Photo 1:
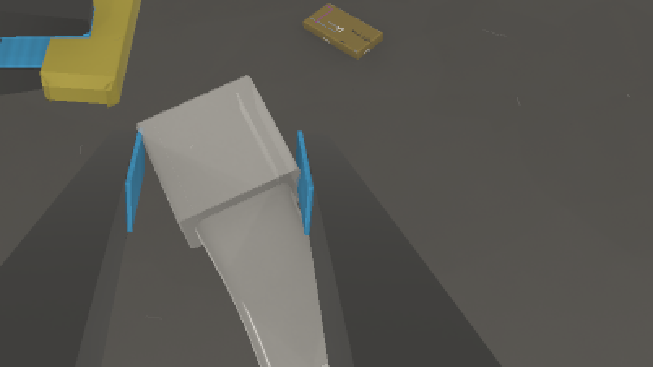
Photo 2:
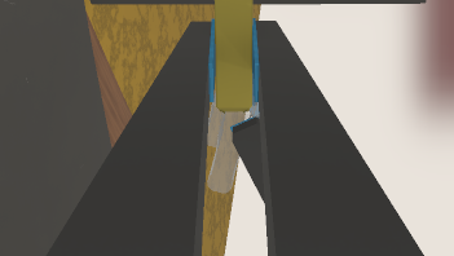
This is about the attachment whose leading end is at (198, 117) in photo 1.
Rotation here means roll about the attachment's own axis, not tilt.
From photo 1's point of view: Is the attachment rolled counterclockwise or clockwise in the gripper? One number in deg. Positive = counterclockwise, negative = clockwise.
8.6

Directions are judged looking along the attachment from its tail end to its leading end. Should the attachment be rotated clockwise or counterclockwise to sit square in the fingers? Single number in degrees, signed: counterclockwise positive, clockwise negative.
-8.6

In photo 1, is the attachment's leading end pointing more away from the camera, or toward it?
Away

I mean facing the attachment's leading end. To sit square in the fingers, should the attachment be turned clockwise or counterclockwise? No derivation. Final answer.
Counterclockwise

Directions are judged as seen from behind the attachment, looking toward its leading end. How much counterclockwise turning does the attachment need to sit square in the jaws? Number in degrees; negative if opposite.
-8.6
